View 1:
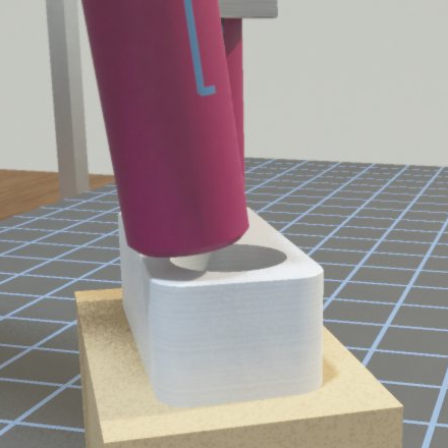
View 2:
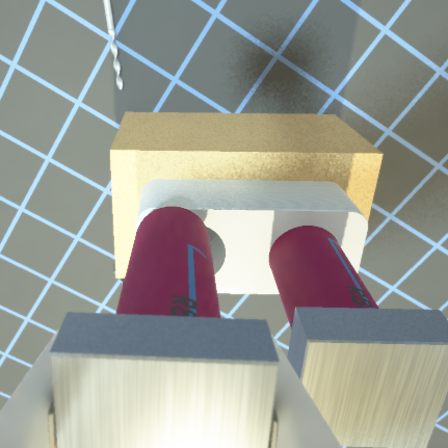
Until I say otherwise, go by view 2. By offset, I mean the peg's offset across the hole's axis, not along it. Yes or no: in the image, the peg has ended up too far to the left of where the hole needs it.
Yes
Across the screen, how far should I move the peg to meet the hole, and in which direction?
7.4 mm to the right
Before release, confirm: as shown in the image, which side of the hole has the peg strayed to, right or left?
Left
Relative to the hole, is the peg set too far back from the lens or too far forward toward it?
Too far forward toward the lens, 11.4 mm.
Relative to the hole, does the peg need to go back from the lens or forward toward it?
Back from the lens, 11.4 mm.
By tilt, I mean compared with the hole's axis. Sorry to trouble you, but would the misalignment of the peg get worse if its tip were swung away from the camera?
Yes
